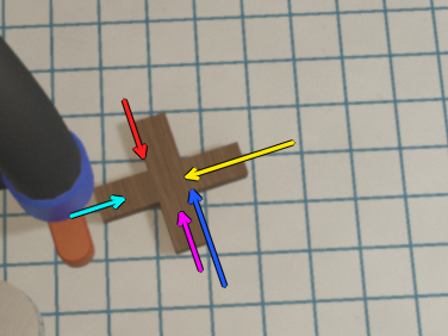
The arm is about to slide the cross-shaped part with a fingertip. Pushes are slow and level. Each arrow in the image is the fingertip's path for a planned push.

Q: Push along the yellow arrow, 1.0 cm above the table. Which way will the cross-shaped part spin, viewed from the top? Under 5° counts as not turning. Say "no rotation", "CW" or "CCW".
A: no rotation
